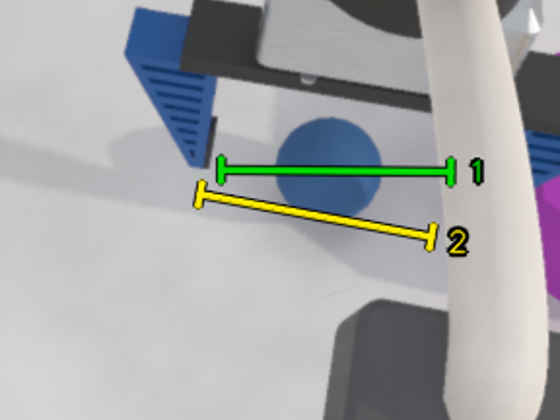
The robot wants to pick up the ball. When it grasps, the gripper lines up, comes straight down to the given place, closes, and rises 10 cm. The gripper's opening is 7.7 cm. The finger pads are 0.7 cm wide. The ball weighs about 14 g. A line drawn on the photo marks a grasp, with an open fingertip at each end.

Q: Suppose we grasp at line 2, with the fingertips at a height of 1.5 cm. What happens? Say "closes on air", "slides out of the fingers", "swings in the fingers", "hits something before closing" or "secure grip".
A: slides out of the fingers
